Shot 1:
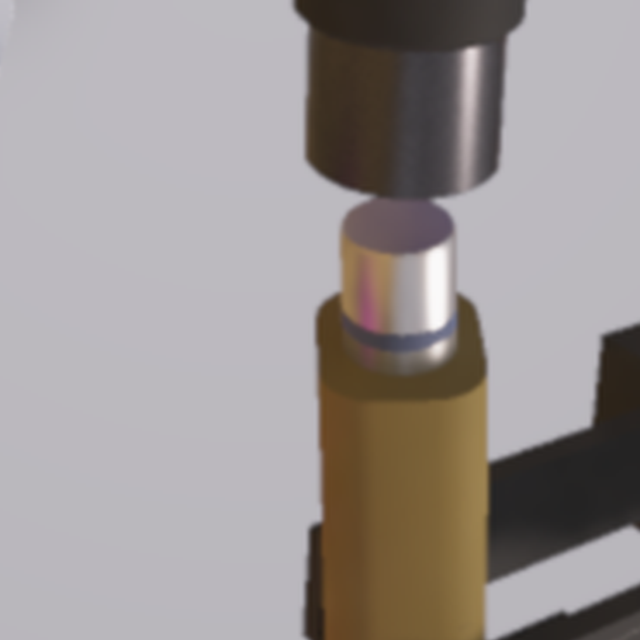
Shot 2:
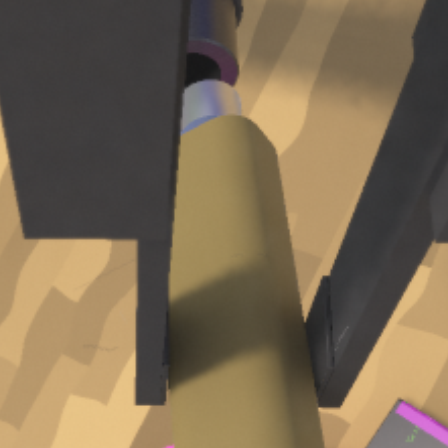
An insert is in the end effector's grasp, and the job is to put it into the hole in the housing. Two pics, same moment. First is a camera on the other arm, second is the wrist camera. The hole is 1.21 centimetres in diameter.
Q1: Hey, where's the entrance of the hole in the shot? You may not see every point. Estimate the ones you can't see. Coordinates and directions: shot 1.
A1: [401, 159]
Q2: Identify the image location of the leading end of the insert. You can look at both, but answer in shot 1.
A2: [398, 224]
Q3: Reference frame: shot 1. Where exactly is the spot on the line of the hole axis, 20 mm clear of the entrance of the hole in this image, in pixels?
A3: [393, 344]
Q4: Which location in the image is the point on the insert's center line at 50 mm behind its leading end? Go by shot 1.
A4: [402, 619]
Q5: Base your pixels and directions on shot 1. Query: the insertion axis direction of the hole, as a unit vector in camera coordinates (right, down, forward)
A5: [0.02, -0.96, -0.27]
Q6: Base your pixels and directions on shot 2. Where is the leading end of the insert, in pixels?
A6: [207, 104]
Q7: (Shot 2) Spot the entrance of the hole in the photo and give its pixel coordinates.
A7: [188, 76]
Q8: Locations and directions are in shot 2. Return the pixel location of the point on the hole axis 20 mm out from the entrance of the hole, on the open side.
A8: [192, 163]
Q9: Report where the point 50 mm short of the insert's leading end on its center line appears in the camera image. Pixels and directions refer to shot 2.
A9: [234, 334]
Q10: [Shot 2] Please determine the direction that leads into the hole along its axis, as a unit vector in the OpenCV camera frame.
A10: [0.00, -0.91, 0.42]
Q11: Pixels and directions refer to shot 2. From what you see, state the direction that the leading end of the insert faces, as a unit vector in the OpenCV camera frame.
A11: [-0.04, -0.86, 0.50]
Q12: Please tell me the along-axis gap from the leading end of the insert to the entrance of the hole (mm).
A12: 8.8 mm
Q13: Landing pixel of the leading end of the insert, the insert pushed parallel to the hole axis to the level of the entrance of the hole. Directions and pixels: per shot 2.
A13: [205, 66]
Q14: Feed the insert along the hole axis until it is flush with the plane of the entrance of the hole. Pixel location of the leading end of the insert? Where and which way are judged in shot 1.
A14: [401, 142]
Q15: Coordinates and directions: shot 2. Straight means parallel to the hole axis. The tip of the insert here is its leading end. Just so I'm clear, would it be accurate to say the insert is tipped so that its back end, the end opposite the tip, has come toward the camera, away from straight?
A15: Yes
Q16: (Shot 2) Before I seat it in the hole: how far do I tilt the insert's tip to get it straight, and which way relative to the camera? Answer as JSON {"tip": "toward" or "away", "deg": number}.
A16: {"tip": "toward", "deg": 5.3}
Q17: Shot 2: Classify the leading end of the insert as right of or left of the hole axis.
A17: right
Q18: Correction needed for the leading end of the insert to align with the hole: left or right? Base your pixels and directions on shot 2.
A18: left
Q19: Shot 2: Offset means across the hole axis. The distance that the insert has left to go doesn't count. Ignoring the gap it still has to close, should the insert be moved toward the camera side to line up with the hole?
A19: No
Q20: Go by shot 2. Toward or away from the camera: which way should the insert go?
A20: Away from the camera
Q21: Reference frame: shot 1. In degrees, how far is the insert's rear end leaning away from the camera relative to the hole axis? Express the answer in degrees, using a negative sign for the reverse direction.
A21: 5.2
